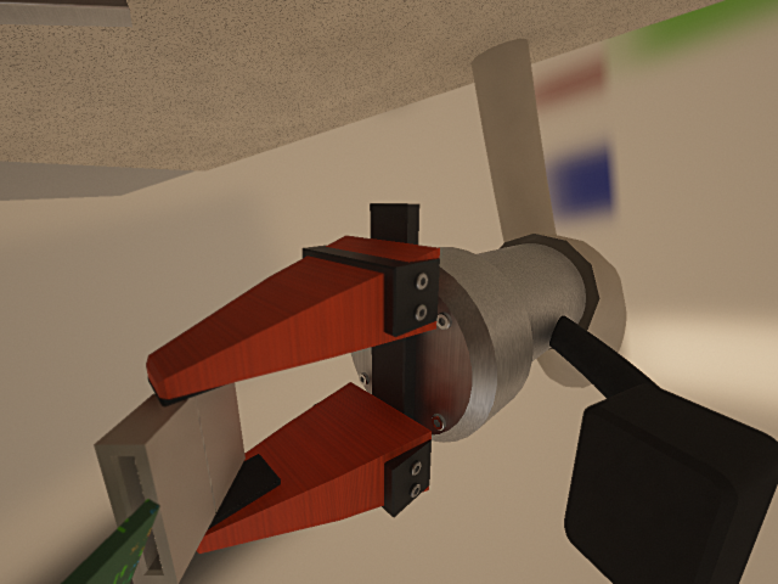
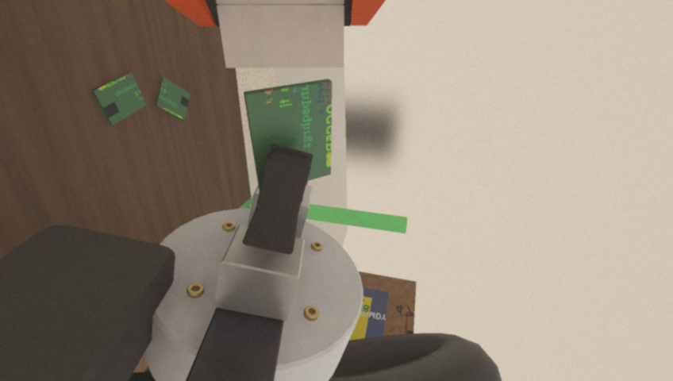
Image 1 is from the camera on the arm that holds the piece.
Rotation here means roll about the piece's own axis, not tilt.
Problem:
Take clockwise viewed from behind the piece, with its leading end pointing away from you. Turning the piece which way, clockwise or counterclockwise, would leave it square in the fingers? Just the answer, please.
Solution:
Counterclockwise
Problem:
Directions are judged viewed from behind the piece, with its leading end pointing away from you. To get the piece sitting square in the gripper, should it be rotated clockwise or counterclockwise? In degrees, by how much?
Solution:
28 degrees counterclockwise
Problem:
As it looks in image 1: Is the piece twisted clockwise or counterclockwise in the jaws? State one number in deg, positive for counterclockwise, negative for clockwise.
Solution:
-28
